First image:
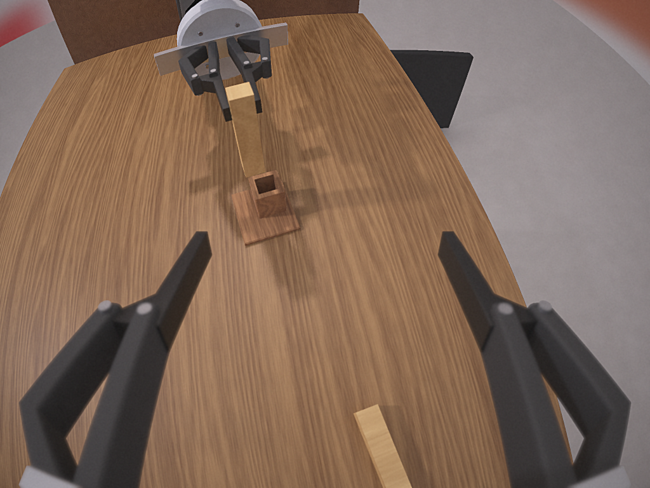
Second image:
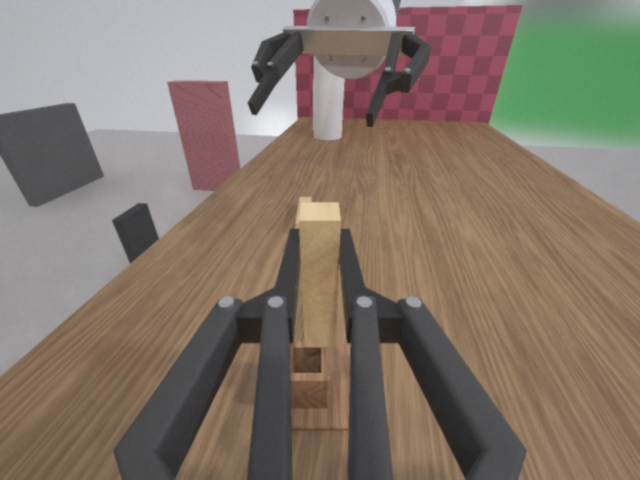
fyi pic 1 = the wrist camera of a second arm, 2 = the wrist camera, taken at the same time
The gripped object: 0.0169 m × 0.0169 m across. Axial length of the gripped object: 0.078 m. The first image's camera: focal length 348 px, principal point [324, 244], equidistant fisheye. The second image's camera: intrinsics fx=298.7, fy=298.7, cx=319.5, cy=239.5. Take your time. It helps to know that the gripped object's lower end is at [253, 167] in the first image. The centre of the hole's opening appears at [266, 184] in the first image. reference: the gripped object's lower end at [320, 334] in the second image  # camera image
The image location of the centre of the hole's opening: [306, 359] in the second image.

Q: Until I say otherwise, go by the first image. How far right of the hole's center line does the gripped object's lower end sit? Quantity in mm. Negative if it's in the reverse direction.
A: -8.3
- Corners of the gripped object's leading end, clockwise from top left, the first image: [241, 163], [260, 158], [265, 172], [245, 177]
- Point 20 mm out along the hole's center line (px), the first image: [263, 169]
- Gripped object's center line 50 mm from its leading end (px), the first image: [244, 122]
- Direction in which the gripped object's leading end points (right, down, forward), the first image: [-0.03, 0.50, 0.87]
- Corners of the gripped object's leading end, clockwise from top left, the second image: [305, 323], [334, 322], [335, 346], [304, 346]
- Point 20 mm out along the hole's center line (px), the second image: [306, 337]
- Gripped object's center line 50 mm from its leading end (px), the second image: [320, 263]
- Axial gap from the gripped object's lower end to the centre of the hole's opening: 24.0 mm
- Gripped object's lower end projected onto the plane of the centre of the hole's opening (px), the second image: [320, 360]
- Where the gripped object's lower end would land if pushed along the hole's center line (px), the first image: [257, 185]
